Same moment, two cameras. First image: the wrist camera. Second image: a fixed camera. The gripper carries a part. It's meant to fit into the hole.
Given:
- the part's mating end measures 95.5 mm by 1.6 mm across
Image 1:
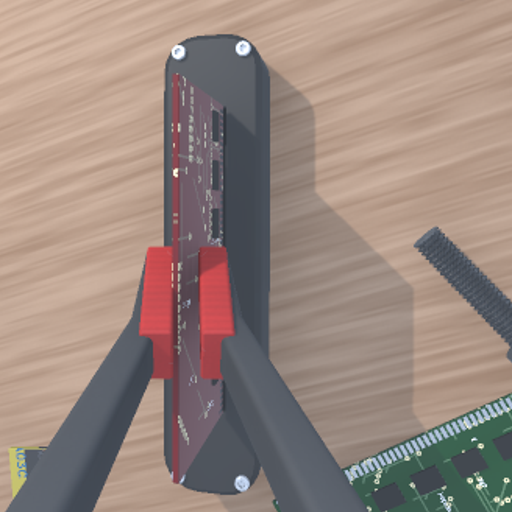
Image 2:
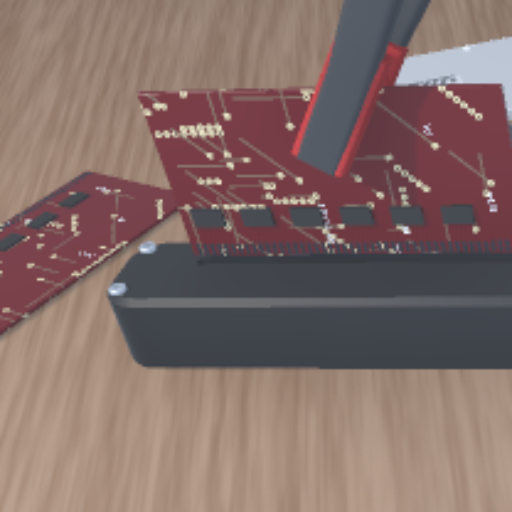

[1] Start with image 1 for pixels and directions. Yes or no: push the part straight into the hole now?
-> Yes. It's lined up and straight, so push it straight in.
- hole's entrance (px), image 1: [222, 259]
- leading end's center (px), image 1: [220, 259]
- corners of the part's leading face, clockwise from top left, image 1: [218, 113], [223, 113], [222, 405], [217, 404]
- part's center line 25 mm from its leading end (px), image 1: [201, 268]
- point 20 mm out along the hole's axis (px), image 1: [208, 265]
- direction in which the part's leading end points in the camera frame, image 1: [0.26, -0.01, 0.97]
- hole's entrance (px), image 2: [362, 260]
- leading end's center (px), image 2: [360, 252]
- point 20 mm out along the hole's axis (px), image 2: [346, 198]
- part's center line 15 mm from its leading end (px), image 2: [348, 206]
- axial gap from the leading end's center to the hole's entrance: 0.27 cm
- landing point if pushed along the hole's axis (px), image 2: [362, 260]
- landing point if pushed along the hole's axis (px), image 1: [221, 259]
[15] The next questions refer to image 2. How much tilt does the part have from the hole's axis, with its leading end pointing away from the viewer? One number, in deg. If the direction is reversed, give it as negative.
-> 0
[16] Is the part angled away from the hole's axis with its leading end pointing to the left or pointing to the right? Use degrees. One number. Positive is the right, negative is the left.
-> 0
